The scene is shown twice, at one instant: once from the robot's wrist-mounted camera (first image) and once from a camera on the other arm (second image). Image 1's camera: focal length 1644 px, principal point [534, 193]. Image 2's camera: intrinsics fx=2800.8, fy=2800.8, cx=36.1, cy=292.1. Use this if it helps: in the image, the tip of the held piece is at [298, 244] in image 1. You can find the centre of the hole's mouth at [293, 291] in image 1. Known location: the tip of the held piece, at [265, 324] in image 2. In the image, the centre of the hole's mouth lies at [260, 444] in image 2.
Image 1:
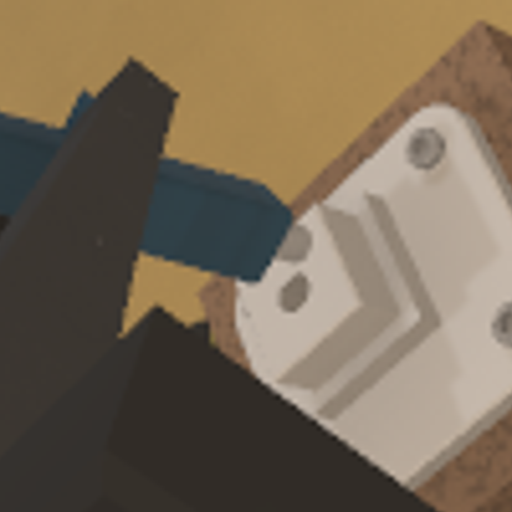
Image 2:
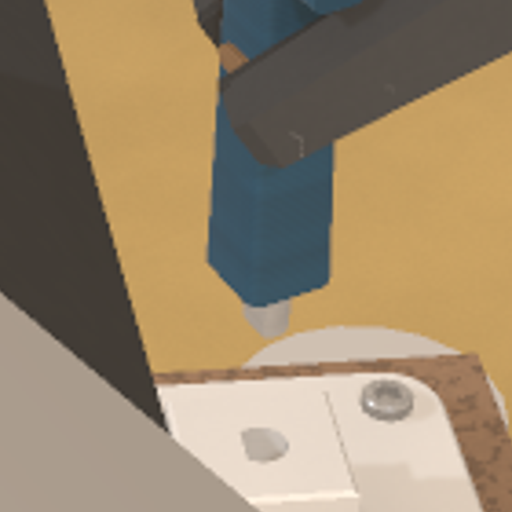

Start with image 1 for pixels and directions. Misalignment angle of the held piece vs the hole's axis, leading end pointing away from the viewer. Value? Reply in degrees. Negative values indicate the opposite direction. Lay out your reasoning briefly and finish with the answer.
If it were straight, the held piece would be seen about 47° from end-on
It's seen about 49° from end-on
Its back end leans 49 - 47 = 2° away from the viewer, so its leading end points toward the viewer
=> -2
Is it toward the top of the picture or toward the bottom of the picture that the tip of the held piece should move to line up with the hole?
Down
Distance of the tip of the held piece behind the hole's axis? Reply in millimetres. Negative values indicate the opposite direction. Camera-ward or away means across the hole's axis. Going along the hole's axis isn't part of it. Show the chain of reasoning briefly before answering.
Image 1: leading end at [298, 244], hole at [293, 291]
Image 2: leading end at [265, 324], hole at [260, 444]
Let g be the gap along the axis, d the offset away from image 1's camera, and s the offset downward in image 1
s ≈ -5.0 mm
In image 1 it looks 0.7 mm out along the axis: 0.72 g + 0.69 d + 0.01 s = 0.7
In image 2 it looks 10.3 mm out along the axis: 0.78 g - 0.51 d - 0.37 s = 10.3
Solving: g = 6.9 mm, d = -6.1 mm
=> -6.1
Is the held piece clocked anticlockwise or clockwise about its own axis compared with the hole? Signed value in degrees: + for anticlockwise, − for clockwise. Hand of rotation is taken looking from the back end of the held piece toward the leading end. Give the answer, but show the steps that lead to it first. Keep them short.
Across its leading end, its midline runs from [289, 261] to [308, 227]
Matched to the hole, that would run from [286, 256] to [311, 232]
So it's rolled about 21° anticlockwise
=> 21
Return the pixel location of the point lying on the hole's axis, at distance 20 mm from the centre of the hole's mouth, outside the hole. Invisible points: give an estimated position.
[151, 255]
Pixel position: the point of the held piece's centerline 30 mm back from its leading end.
[56, 177]
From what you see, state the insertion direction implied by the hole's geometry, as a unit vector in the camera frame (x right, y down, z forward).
[0.59, 0.23, 0.77]
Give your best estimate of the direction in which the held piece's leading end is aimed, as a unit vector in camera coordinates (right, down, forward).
[0.62, 0.22, 0.75]
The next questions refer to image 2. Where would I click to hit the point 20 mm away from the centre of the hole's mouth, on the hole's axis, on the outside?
[274, 252]
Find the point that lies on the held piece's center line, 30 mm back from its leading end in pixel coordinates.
[279, 28]
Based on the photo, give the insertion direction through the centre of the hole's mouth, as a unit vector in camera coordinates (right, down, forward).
[-0.01, 0.81, 0.59]
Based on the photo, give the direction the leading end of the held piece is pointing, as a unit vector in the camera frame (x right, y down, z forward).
[0.01, 0.79, 0.61]
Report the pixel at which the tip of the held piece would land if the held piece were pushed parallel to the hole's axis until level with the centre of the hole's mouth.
[260, 387]
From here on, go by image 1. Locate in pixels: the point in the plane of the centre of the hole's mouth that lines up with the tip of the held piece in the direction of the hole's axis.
[344, 257]
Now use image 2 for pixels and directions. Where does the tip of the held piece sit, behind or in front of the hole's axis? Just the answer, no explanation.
Behind
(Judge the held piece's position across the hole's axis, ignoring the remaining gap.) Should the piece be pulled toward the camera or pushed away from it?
pulled
